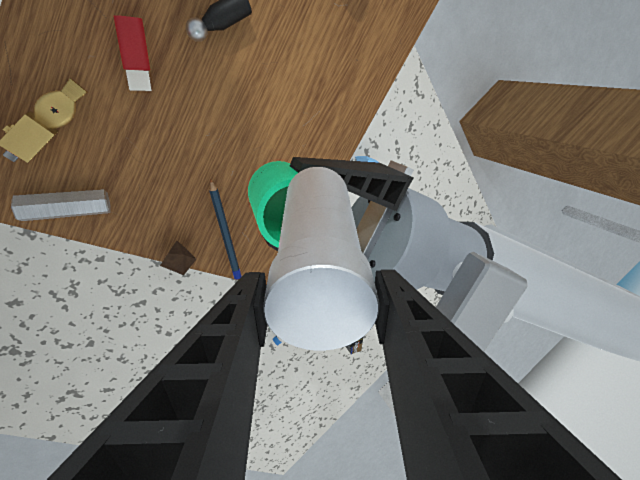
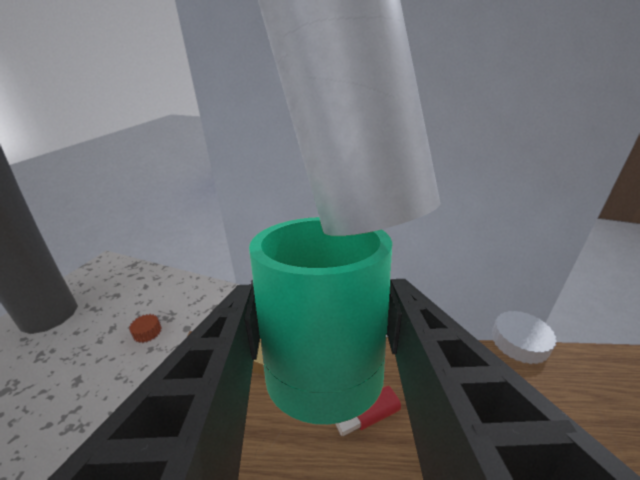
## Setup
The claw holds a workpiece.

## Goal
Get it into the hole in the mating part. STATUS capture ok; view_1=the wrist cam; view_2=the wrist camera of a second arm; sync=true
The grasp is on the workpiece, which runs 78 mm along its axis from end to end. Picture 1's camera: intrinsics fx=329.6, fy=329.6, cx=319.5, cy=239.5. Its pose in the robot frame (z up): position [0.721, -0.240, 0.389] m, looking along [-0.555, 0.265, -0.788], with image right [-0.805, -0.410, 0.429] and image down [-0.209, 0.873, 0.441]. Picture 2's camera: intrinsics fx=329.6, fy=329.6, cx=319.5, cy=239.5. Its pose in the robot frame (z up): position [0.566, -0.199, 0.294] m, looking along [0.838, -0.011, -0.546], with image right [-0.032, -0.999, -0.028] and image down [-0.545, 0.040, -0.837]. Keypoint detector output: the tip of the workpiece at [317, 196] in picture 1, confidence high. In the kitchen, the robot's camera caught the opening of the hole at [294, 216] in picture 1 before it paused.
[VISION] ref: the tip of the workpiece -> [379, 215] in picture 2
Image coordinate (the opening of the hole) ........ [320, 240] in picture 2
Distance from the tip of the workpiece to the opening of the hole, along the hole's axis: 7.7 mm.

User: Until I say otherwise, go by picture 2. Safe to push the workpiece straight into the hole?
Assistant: Not yet. Swing the workpiece's rear end 15° right and 9° towards the camera, pivoting on its leading end. Shift the workpiece 15 mm left and 2 mm away from the camera. Then guide it straight in.
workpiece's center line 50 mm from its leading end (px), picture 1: [319, 255]
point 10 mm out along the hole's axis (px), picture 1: [299, 222]
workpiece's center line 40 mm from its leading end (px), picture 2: [338, 47]
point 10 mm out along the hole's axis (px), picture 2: [319, 204]
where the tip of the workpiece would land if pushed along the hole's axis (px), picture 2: [378, 243]
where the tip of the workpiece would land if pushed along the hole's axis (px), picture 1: [313, 191]
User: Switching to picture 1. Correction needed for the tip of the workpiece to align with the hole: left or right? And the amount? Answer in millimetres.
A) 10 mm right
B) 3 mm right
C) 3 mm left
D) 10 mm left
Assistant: D
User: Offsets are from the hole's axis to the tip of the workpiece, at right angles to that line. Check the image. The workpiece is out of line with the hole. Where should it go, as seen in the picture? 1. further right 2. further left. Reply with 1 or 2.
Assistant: 2
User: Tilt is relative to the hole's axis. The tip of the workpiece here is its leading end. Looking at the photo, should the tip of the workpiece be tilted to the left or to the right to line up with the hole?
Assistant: To the left.
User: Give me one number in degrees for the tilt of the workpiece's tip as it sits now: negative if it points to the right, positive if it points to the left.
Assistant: -15°
